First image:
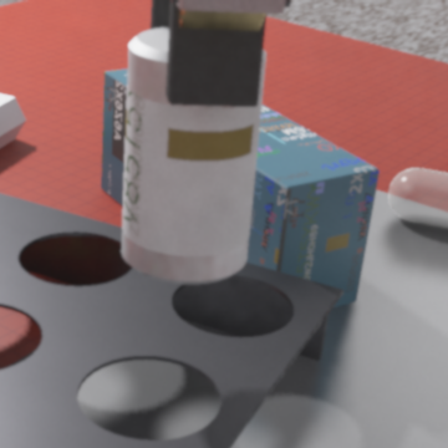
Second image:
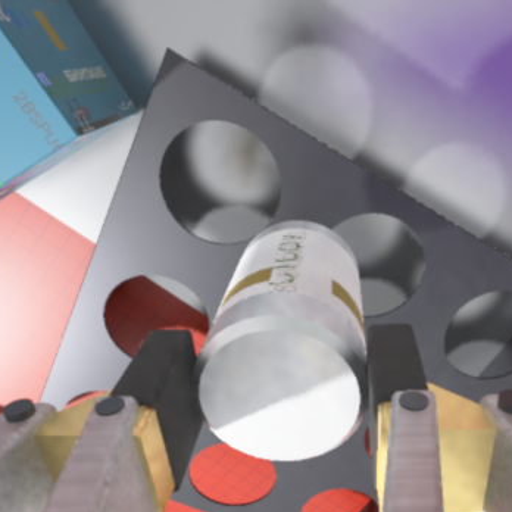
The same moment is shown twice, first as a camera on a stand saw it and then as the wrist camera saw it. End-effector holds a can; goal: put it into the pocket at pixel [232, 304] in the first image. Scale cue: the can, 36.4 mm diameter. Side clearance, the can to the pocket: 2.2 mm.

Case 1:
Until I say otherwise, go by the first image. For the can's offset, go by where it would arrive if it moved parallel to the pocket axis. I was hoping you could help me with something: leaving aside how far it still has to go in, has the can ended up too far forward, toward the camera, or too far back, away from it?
forward
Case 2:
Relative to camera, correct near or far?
Far
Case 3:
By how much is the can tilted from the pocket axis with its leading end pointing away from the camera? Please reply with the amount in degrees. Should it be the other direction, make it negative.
-3
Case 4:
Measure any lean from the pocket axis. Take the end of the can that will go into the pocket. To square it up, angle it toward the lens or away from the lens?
Away from the lens
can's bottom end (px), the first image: (183, 259)
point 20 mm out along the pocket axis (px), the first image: (238, 250)
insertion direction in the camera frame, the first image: [-0.07, 0.86, 0.51]
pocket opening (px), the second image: (220, 186)
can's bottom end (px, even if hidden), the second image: (299, 277)
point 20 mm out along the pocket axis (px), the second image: (211, 202)
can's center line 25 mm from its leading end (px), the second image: (293, 313)
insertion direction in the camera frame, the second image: [-0.02, -0.52, 0.86]
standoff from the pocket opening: 30.5 mm
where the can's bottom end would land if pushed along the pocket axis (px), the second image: (300, 244)
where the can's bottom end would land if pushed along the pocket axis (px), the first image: (177, 347)
